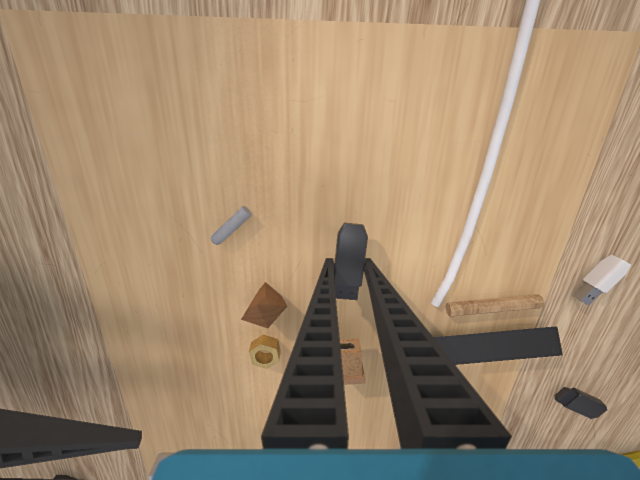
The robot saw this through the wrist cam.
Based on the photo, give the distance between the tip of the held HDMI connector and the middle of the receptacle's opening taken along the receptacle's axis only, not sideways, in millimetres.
35.6 mm
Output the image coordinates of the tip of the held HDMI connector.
(345, 298)
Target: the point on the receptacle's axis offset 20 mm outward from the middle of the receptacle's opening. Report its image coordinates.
(342, 320)
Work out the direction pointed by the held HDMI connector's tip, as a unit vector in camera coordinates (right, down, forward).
[-0.09, 0.97, 0.21]
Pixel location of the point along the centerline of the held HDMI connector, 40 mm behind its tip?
(352, 231)
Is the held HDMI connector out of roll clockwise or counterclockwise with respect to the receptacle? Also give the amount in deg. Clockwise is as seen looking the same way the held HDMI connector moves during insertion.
clockwise, 1 degree
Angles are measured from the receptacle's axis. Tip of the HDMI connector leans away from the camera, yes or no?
No
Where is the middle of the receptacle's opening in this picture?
(343, 346)
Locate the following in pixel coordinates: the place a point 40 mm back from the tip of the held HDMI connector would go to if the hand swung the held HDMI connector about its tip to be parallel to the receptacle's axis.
(343, 235)
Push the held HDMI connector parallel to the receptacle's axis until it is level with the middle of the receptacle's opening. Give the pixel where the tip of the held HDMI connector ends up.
(346, 345)
